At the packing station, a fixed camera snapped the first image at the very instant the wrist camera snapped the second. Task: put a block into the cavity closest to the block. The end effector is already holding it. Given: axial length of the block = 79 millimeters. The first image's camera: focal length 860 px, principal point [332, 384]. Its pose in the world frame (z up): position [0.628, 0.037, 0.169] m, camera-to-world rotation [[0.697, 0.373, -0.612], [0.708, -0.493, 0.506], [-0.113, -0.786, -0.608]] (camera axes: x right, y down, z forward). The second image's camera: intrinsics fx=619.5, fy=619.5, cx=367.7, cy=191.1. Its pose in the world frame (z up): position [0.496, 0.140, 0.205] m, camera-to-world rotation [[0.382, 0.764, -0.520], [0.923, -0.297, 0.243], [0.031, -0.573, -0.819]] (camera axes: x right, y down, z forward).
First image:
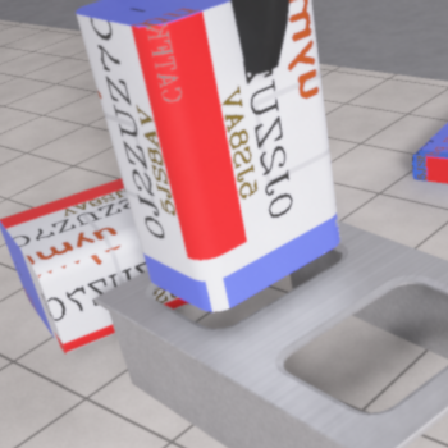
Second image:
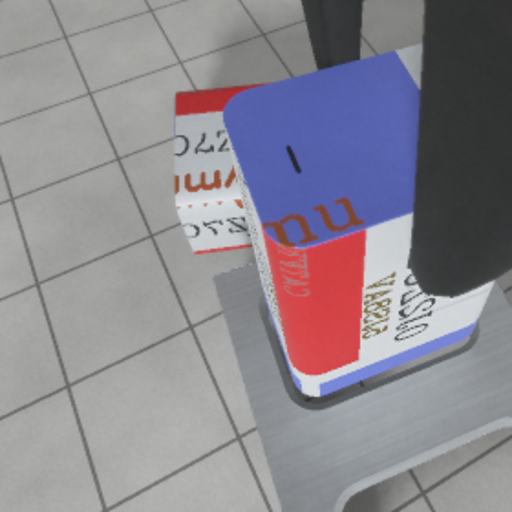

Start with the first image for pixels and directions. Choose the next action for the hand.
It's lined up and straight, so push it straight in.
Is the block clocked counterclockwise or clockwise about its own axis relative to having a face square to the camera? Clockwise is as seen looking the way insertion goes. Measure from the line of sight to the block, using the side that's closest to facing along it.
counterclockwise
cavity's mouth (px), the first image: [248, 271]
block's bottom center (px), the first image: [246, 258]
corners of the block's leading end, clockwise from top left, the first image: [141, 277], [271, 209], [348, 239], [215, 317]
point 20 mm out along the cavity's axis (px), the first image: [236, 214]
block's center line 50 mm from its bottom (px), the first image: [215, 102]
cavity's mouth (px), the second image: [368, 314]
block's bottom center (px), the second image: [369, 307]
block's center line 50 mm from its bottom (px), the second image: [377, 214]
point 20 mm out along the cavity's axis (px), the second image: [370, 283]
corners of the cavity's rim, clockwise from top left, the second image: [259, 290], [425, 233], [481, 338], [300, 411]
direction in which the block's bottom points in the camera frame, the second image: [-0.03, 0.57, 0.82]
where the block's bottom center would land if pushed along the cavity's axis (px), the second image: [369, 314]
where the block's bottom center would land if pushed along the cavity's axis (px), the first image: [248, 271]
